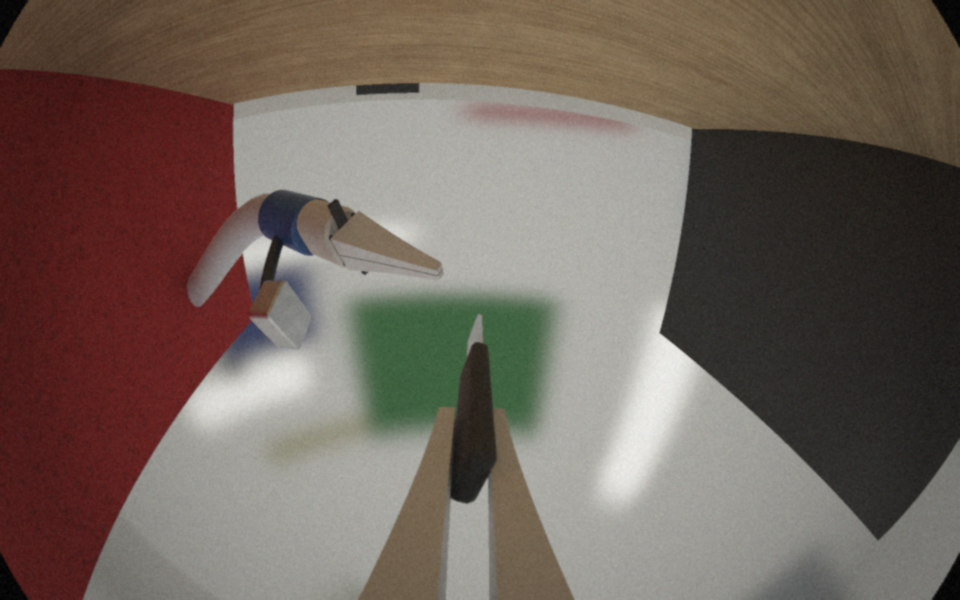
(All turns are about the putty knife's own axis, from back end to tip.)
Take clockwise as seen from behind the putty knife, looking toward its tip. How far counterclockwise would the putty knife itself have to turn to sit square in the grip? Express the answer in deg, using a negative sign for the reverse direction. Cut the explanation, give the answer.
18
